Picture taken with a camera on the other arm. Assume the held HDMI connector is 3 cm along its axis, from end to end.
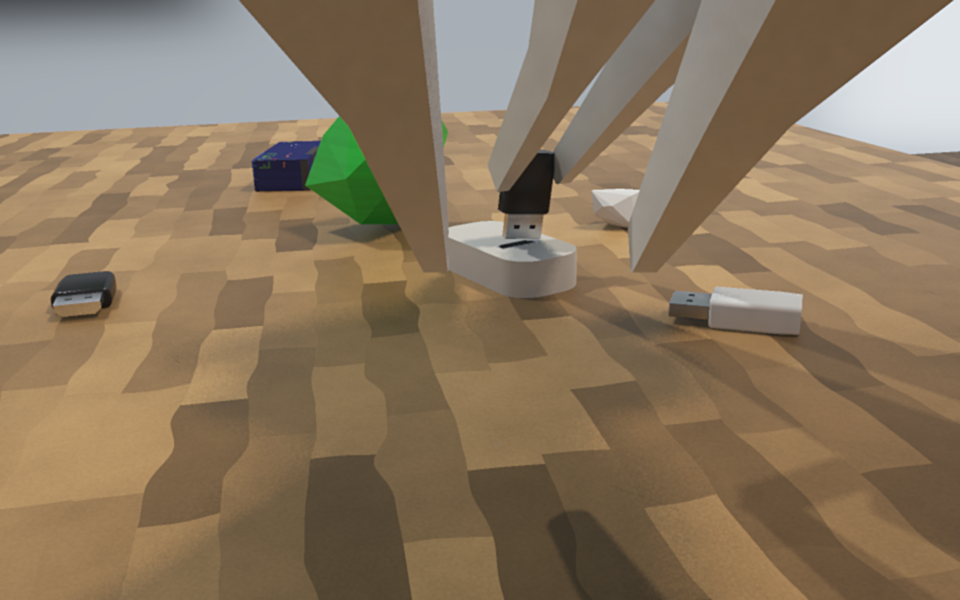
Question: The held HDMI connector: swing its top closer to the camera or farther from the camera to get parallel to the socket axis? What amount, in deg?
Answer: 1.4 degrees closer
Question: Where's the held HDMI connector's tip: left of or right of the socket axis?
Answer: right
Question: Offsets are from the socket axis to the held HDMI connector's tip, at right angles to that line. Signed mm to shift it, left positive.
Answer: 1.6 mm
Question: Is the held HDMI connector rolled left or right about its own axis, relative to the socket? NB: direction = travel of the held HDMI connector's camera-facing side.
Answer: left
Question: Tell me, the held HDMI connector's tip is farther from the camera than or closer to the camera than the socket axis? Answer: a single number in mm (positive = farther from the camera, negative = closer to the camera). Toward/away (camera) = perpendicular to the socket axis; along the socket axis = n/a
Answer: 1.6
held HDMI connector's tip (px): (520, 237)
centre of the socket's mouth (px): (515, 244)
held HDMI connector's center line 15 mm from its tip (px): (525, 195)
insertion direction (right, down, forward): [0.03, 0.94, 0.33]
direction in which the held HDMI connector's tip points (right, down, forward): [-0.10, 0.95, 0.31]
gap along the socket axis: 2.0 mm
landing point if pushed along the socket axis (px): (520, 242)
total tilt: 7.5 degrees
